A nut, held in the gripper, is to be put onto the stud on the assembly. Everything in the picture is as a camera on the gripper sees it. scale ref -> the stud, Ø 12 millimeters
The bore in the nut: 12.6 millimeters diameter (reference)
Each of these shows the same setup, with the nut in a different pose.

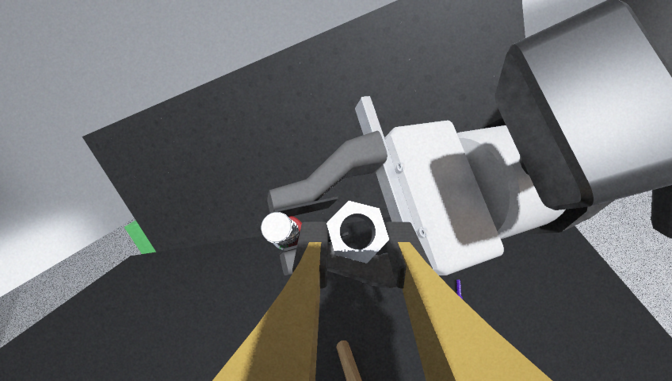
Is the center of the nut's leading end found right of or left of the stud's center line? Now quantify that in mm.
30.5 mm right
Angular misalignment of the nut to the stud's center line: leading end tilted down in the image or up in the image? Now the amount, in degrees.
0.0 deg
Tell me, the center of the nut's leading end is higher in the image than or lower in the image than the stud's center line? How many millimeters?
2.6 mm lower
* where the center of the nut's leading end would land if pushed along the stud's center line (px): x=355, y=233
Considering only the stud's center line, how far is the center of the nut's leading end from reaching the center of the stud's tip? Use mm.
Hard to tell from nearly end-on: probably 0 to 10 mm. A side view would help.

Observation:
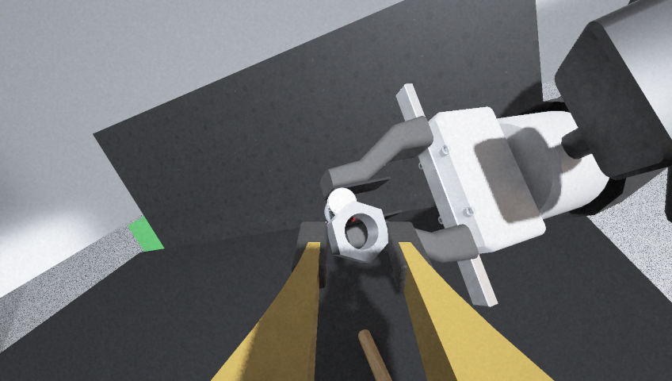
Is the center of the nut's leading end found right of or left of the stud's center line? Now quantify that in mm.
3.7 mm right
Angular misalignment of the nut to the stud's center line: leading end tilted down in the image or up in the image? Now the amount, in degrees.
0.3 deg down
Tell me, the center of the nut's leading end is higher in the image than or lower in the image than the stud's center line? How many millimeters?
13.3 mm lower
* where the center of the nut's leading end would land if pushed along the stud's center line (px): x=351, y=234
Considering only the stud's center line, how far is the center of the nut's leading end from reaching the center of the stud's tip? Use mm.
Hard to tell from nearly end-on: probably 1 to 14 mm. A side view would help.

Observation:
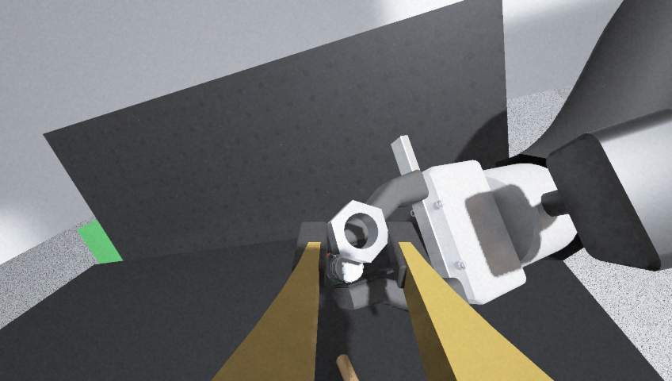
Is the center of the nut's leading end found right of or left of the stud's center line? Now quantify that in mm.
0.6 mm left
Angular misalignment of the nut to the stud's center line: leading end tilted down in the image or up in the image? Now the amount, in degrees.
0.8 deg down
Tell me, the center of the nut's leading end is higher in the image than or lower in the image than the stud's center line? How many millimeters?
12.6 mm higher
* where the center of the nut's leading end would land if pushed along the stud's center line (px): x=347, y=236
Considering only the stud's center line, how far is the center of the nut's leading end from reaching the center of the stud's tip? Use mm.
Hard to tell from nearly end-on: probably 10 to 23 mm. A side view would help.

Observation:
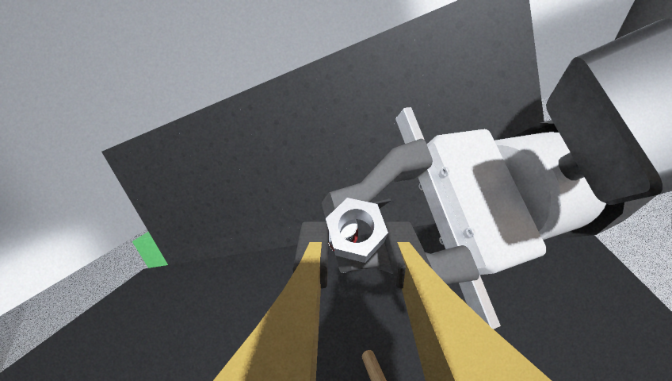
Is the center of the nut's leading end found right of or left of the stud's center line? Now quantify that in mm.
4.8 mm right
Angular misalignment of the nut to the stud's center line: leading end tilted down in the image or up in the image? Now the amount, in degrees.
10.8 deg down
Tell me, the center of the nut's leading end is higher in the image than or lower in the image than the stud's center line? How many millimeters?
5.4 mm lower
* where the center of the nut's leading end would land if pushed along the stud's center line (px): x=354, y=237
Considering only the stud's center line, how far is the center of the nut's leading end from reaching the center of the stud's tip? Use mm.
Hard to tell from nearly end-on: probably 6 to 19 mm. A side view would help.
